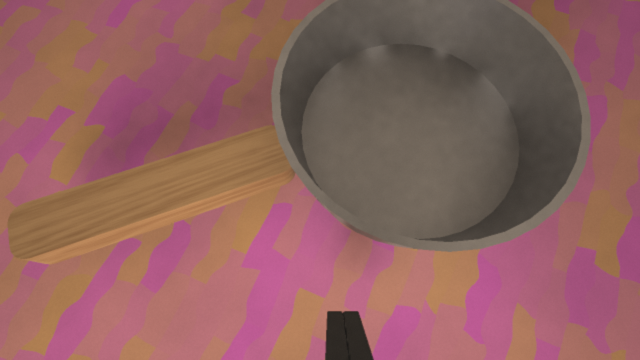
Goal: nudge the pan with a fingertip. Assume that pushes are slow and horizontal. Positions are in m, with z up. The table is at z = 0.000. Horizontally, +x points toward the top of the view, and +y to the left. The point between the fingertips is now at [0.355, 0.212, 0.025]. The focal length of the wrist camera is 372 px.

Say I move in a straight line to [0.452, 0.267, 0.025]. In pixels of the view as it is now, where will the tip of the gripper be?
[216, 95]

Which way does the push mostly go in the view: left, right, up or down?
up

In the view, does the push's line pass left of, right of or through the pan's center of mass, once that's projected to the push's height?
Left of it

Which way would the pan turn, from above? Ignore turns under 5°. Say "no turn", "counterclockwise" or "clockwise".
clockwise
